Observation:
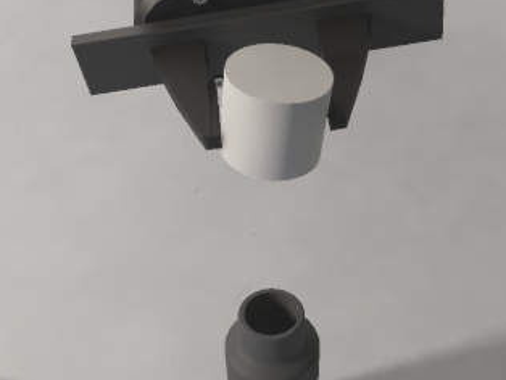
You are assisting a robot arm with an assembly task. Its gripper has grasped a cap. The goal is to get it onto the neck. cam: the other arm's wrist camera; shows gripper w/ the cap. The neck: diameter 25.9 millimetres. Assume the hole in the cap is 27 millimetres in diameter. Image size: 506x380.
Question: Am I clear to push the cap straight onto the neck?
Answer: Not yet. Tilt the cap's top 7 degrees left and 4 degrees towards the camera, pivoting on its leading end. Shift the cap 1.2 mm left and 1.3 mm away from the camera. Then slide it straight on.
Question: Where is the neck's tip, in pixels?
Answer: (271, 313)
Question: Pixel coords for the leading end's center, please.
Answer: (270, 149)
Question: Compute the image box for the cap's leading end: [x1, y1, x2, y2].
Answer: [219, 119, 320, 181]
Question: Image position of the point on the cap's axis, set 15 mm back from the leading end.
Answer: (275, 108)
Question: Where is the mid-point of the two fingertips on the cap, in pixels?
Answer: (275, 134)
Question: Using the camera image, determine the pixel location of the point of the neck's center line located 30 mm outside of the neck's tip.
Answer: (269, 262)
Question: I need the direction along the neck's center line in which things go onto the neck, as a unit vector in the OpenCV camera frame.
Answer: [0.00, 0.66, 0.75]
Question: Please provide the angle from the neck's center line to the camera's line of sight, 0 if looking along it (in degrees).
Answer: 38
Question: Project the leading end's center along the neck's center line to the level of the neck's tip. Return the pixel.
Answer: (274, 315)
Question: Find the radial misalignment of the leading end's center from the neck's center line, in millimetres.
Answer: 1.8
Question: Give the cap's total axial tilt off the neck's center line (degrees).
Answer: 8
